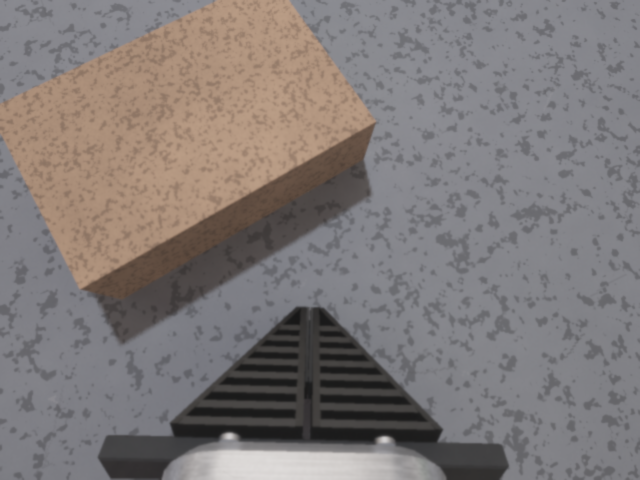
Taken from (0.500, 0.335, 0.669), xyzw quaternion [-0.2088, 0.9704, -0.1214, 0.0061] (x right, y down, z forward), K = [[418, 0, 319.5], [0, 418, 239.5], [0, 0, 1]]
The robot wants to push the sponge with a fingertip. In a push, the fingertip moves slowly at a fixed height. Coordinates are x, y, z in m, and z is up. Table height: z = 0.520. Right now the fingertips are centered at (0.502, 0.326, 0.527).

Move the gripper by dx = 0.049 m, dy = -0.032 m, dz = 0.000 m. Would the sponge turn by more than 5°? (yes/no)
no
